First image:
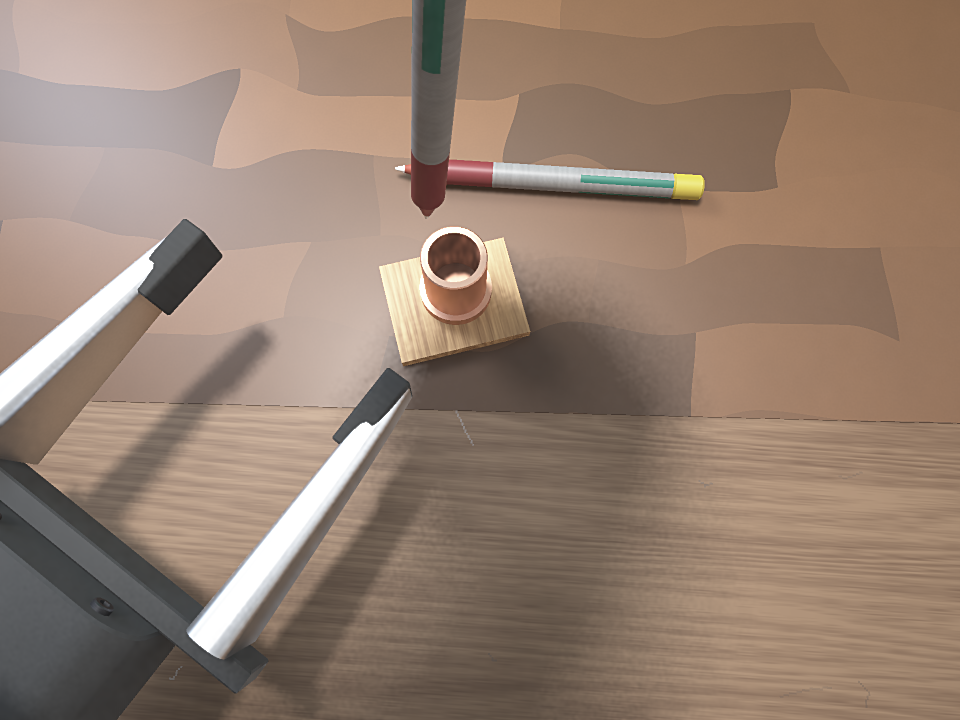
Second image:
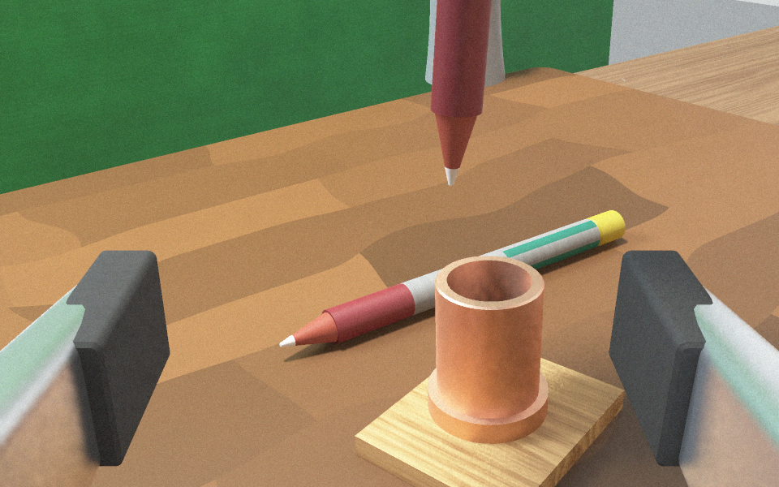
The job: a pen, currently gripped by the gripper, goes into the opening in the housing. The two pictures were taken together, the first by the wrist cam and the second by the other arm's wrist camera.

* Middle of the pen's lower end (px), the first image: [426, 217]
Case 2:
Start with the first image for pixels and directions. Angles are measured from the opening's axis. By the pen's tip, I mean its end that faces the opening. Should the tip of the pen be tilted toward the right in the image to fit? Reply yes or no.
yes
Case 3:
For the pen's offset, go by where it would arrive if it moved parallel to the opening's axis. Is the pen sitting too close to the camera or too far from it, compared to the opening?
Too far
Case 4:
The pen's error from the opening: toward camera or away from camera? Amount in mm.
Away from camera, 3.7 mm.
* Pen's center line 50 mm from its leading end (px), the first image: [432, 116]
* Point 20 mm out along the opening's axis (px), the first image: [452, 229]
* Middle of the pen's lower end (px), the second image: [450, 184]
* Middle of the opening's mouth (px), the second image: [489, 279]
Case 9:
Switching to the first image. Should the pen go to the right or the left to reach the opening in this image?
The right
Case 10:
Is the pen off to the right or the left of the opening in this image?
The left
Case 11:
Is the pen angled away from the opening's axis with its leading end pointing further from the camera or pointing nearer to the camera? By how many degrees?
Further, 1°
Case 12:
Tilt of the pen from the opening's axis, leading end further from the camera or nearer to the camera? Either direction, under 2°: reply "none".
none
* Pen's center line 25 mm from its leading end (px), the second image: [460, 49]
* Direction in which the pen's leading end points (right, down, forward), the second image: [-0.04, 0.91, 0.40]
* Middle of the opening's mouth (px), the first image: [453, 257]
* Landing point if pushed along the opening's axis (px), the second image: [451, 286]
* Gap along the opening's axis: 21.7 mm
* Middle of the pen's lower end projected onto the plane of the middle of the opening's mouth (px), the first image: [431, 248]
